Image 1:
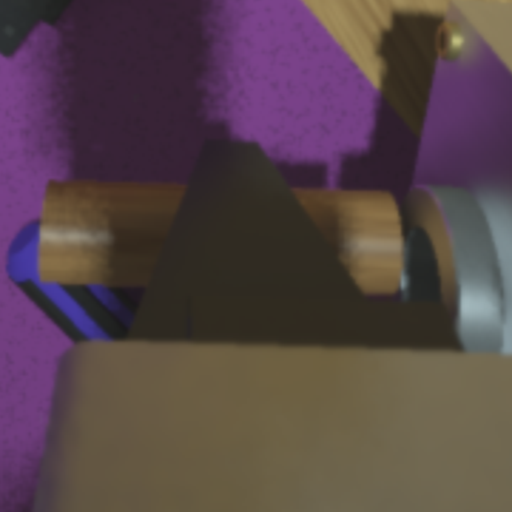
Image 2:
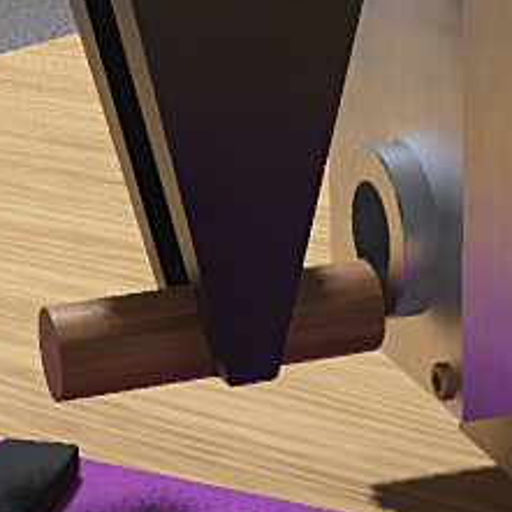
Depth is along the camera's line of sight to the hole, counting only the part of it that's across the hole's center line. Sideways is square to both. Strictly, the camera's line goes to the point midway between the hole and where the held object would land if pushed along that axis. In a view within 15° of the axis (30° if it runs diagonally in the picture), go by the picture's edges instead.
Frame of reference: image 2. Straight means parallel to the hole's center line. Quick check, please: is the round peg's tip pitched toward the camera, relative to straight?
No
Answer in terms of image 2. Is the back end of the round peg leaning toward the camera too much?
Yes
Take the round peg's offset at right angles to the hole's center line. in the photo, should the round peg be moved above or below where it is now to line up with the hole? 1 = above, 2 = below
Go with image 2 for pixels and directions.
1
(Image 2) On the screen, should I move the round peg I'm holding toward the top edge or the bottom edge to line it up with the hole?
top
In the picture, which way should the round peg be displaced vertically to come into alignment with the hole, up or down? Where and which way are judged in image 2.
Up
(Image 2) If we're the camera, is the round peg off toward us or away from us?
away from us
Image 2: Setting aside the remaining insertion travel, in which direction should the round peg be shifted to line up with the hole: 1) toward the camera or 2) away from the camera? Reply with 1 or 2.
1
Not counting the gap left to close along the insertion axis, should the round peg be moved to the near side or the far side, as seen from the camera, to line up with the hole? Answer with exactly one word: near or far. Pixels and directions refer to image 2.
near
